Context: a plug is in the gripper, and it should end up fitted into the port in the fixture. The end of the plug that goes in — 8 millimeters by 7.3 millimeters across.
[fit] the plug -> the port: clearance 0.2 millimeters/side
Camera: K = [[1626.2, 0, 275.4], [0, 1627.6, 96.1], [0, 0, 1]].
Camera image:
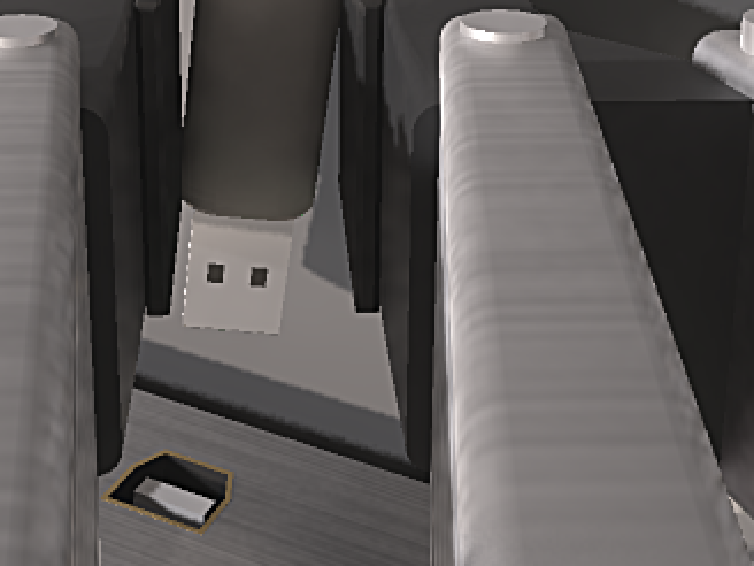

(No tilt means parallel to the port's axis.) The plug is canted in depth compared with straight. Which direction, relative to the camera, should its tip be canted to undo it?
Toward the camera
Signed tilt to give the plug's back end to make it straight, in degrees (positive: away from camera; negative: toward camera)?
+5°
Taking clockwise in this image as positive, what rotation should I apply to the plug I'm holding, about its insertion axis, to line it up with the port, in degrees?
+25°
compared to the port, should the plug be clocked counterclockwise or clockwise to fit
clockwise
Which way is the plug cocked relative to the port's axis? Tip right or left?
Left
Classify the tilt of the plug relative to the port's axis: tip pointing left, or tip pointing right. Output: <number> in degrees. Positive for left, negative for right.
2
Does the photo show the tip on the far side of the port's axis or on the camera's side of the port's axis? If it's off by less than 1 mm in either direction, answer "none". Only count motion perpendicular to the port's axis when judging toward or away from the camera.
Far side
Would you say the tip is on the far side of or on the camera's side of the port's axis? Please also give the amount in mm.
9.4 mm to the far side
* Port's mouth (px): (175, 488)
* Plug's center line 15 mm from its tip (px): (249, 153)
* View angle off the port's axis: 53°
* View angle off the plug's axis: 55°
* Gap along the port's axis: 11.8 mm
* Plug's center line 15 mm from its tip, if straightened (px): (242, 145)
